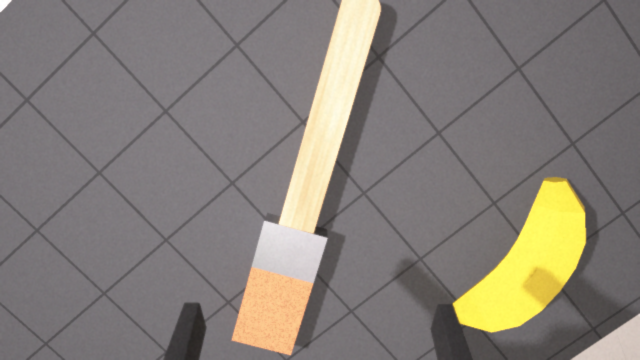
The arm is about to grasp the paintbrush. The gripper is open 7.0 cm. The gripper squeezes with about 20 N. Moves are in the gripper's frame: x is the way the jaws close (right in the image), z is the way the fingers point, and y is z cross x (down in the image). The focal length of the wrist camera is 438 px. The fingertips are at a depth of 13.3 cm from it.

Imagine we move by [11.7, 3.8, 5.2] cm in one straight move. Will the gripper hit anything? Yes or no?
No

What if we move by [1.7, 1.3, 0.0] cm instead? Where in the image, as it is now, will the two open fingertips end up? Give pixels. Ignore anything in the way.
[261, 339] and [479, 340]
